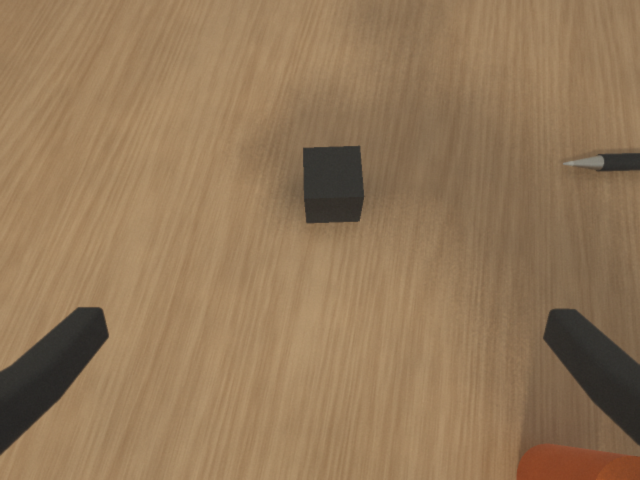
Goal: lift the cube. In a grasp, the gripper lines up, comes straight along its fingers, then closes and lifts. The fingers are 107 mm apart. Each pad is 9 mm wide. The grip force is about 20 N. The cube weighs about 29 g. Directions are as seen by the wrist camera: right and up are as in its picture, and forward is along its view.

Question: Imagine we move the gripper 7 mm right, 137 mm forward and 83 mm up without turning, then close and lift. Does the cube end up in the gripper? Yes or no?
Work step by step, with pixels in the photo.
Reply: Open fingertips: (240, 129) and (429, 129)
Their height above the table: 32 mm
Way in: clear.
Between the pads: nothing. They close 3 mm to the side of it.
Answer: No

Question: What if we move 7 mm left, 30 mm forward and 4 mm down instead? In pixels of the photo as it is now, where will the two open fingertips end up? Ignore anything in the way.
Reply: (129, 317) and (471, 319)

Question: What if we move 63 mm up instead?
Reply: (106, 67) and (545, 66)

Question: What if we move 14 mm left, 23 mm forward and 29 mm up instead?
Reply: (95, 210) and (456, 211)

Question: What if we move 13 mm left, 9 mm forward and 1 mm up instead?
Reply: (76, 313) and (479, 314)

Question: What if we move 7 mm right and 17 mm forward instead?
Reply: (161, 311) and (539, 313)

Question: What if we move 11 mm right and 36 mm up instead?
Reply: (149, 176) and (589, 176)
